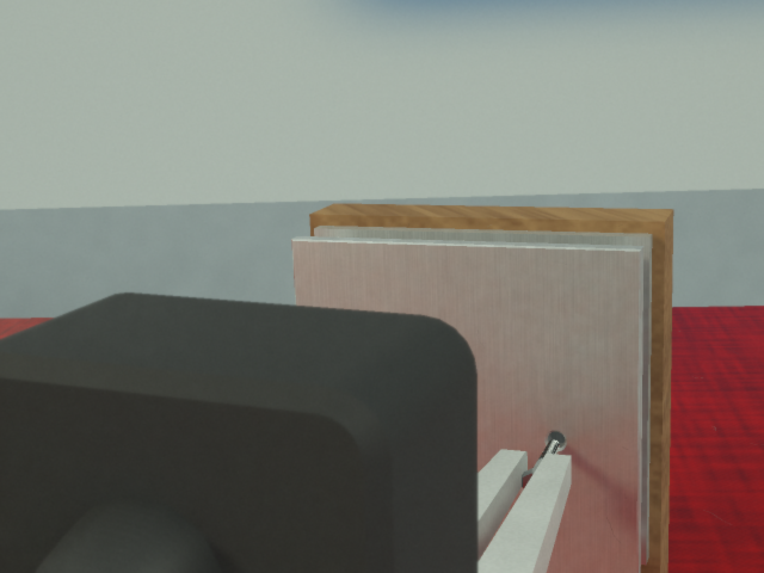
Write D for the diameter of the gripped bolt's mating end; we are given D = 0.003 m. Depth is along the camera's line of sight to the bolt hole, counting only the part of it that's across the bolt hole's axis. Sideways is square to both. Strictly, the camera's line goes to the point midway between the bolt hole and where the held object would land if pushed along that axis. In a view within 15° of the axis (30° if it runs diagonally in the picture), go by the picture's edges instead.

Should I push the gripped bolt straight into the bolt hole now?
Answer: Yes. It's lined up and straight, so guide it straight in.
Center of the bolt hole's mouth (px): [555, 440]
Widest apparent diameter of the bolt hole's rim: 18 px
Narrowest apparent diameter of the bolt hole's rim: 16 px
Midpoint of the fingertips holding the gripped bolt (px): [537, 463]
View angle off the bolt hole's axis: 24.4°
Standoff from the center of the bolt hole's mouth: 1.9 mm
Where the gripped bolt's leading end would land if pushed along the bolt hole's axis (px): [555, 442]
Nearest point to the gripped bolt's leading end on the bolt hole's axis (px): [554, 443]
